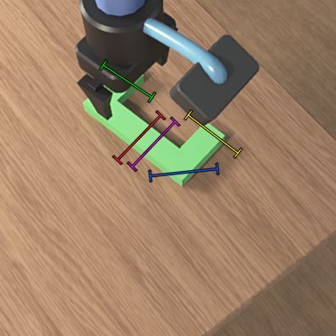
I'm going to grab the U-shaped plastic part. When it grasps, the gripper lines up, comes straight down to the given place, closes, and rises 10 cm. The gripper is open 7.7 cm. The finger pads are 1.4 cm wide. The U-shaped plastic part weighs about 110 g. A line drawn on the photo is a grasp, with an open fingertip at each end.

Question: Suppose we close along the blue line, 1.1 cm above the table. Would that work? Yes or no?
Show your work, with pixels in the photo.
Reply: Open fingertips: (150, 176) and (217, 168)
Way in: clear.
The fingers overlap it by 0.6 cm from their tips.
They meet a corner or a slope.
That's too steep for friction to hold.
Answer: No
